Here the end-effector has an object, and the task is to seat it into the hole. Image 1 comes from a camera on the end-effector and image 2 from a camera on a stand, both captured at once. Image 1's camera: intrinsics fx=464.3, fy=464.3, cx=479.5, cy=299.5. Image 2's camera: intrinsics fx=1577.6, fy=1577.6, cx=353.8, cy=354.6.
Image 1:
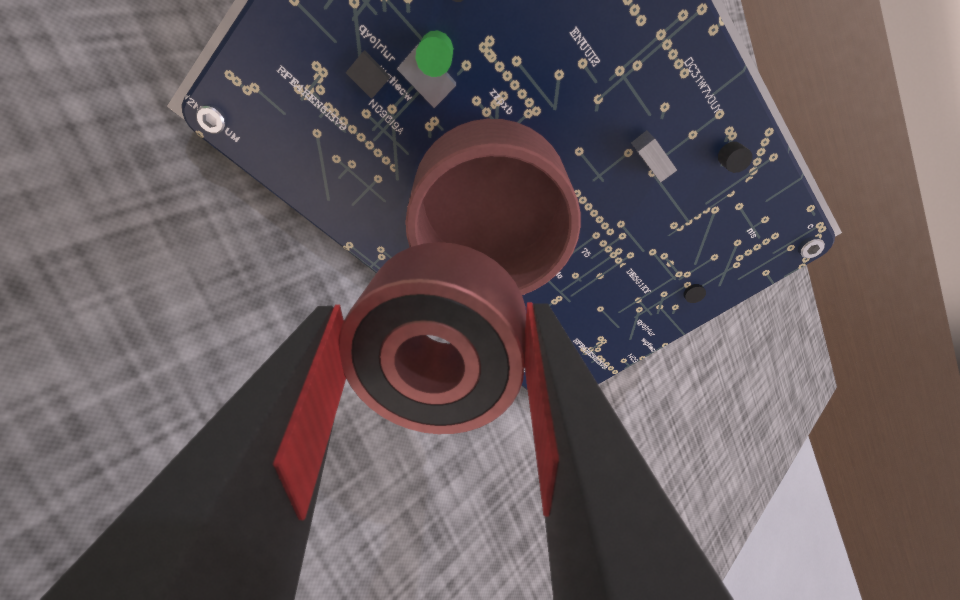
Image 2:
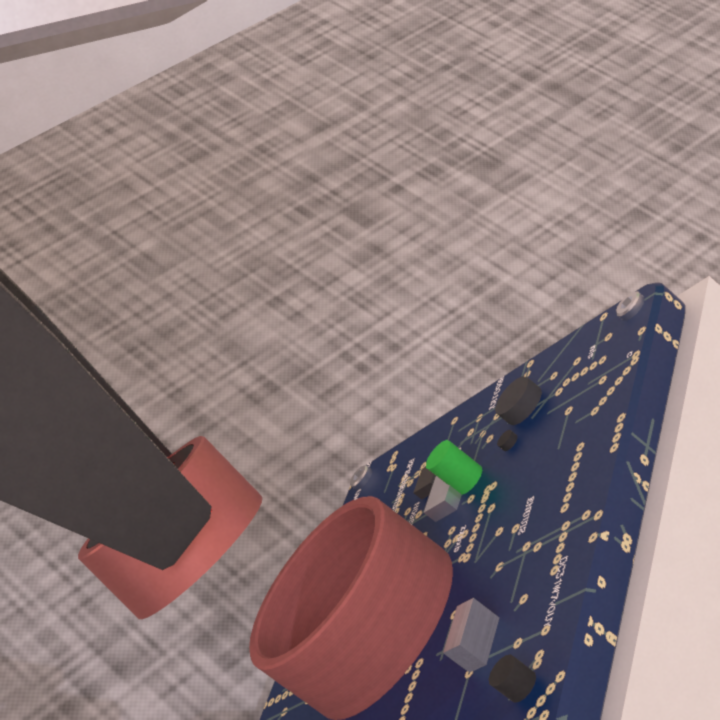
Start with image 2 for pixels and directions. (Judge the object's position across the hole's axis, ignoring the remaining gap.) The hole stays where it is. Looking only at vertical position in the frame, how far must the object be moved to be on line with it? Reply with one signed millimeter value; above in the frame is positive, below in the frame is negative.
+7 mm
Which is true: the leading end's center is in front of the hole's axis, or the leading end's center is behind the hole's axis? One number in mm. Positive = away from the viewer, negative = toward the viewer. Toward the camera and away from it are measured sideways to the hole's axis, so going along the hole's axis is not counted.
9
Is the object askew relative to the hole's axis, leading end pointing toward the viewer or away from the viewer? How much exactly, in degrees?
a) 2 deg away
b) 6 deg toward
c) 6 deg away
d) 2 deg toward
b
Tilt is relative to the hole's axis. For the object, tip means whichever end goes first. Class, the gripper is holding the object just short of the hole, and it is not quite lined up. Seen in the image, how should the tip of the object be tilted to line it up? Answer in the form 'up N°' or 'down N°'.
up 9°
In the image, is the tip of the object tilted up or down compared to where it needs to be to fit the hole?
down
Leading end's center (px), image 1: [445, 317]
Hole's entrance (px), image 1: [493, 231]
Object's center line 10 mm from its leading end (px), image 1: [434, 352]
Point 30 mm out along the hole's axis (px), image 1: [501, 344]
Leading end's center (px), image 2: [199, 556]
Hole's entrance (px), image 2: [313, 579]
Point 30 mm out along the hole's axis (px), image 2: [159, 465]
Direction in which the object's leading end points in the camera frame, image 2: [0.68, 0.72, 0.15]
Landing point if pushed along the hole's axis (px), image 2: [269, 607]
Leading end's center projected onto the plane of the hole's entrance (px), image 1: [449, 270]
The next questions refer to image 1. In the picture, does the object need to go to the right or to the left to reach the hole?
It needs to go to the right.
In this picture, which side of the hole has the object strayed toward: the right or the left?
It has strayed toward the left.
